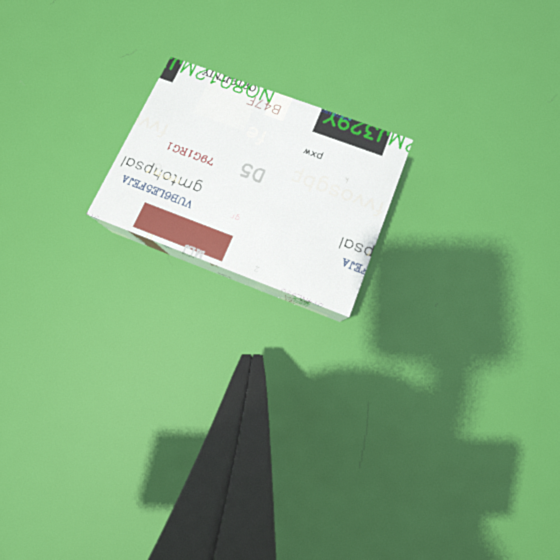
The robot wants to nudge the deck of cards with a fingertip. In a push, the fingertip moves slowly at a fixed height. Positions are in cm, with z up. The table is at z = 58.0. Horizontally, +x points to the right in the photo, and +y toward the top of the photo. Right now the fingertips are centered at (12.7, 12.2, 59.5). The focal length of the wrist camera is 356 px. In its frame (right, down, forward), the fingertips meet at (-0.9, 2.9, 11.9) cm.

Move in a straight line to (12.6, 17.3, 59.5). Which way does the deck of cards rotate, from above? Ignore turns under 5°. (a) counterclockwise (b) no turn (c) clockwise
b

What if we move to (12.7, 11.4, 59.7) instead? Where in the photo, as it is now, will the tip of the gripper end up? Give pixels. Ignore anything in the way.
(251, 393)

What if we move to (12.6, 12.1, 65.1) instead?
(219, 384)

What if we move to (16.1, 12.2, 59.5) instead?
(353, 367)
